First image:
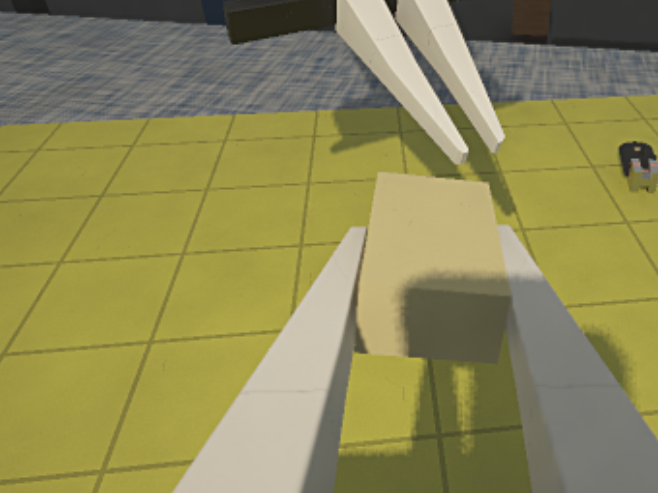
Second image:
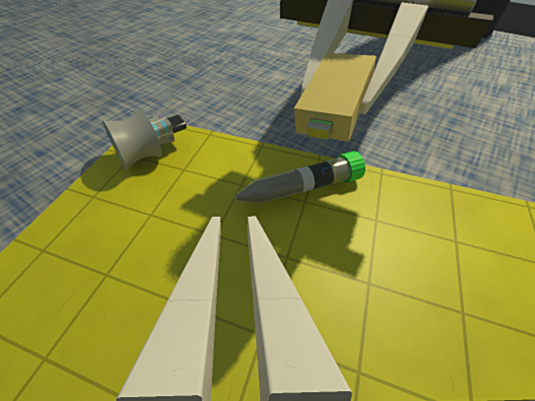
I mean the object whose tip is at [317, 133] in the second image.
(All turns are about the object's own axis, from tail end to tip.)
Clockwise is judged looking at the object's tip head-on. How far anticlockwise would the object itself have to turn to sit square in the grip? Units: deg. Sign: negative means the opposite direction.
-6.8

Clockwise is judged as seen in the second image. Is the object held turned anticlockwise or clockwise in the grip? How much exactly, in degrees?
Anticlockwise, 6.8°

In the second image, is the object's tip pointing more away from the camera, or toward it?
Toward

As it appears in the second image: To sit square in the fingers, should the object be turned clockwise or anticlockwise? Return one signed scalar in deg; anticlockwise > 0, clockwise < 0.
-6.8
